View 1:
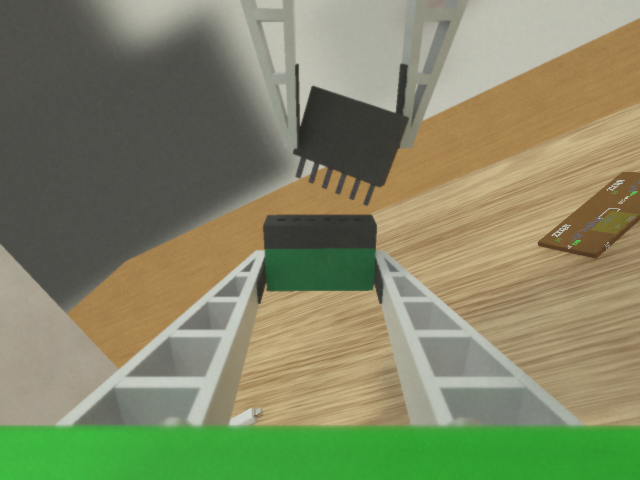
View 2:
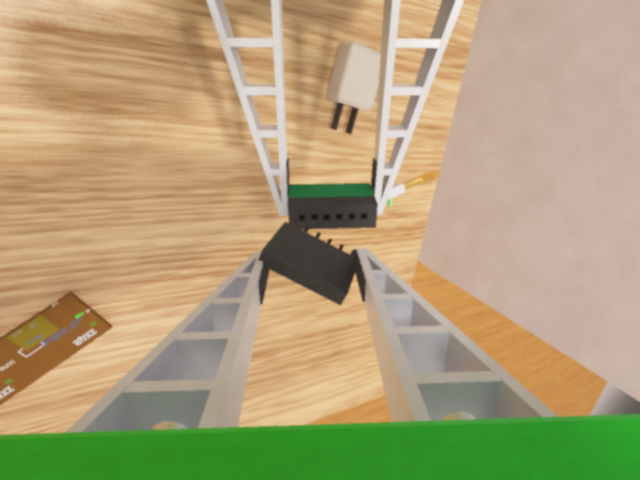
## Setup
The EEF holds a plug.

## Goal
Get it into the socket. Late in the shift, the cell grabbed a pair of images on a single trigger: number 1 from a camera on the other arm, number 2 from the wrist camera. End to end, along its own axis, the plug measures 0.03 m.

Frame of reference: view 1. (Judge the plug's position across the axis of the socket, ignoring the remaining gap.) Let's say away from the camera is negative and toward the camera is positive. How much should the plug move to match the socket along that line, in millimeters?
+4.5 mm
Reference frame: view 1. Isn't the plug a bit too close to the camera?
No
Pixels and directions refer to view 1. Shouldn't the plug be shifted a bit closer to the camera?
Yes
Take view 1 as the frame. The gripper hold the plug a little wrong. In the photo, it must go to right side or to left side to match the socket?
Left side
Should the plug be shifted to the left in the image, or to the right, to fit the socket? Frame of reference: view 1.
It should be shifted to the left.
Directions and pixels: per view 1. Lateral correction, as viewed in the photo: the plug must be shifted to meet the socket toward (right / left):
Left
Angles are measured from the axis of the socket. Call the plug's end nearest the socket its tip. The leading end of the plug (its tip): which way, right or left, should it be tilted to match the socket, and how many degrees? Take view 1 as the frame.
Right, 17°
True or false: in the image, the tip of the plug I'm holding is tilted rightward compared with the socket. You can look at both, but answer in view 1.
False
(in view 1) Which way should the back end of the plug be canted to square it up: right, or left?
It should be canted left.
